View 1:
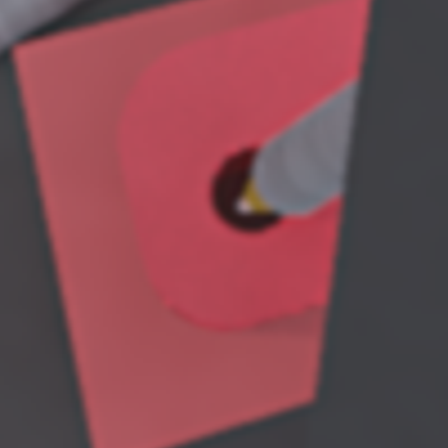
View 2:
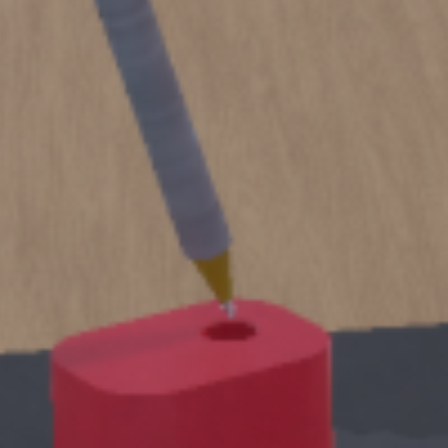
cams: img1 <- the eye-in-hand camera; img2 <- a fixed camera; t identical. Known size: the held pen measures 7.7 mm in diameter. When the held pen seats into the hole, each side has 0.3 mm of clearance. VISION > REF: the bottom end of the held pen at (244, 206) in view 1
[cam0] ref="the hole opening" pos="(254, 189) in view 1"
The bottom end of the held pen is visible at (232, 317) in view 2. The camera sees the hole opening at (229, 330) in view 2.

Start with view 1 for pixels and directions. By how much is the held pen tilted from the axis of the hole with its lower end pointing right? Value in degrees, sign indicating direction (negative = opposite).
-18
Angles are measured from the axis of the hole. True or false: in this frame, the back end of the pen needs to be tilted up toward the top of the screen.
False
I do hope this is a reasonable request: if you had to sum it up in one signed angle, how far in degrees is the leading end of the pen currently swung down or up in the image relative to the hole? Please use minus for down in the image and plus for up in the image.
-9°
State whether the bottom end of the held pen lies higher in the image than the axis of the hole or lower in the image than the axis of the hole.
Lower
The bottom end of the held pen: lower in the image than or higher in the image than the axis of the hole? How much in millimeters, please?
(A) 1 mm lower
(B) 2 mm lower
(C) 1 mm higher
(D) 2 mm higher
B
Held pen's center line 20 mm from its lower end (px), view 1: (318, 157)
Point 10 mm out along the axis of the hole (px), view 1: (257, 181)
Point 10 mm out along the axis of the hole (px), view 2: (228, 267)
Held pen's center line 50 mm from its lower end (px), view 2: (137, 43)
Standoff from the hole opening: 1 mm
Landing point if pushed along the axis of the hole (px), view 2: (232, 325)
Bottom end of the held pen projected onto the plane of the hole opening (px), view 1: (243, 207)
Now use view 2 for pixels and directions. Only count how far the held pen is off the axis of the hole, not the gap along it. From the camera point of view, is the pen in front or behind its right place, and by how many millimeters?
Behind, 2 mm
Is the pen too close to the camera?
No.
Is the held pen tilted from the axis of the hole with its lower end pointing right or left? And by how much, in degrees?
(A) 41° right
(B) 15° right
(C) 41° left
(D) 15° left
B
